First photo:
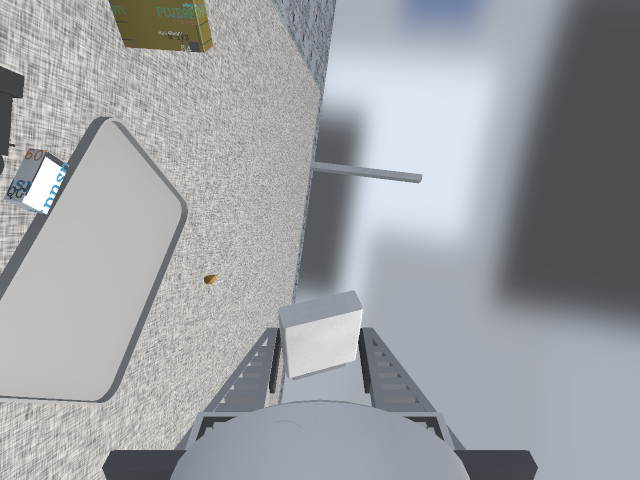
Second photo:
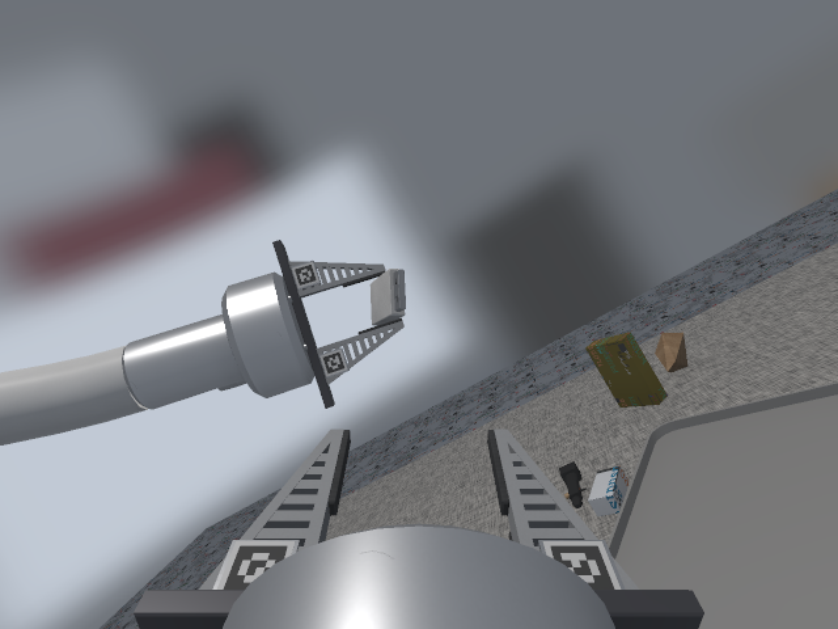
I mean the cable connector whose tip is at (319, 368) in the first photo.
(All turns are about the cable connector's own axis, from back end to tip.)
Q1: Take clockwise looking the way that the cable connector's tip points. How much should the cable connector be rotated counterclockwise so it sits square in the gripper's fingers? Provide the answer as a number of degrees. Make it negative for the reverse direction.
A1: -16.6
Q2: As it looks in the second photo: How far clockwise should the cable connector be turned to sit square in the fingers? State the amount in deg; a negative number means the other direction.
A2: -16.6
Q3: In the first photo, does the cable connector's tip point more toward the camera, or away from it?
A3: away
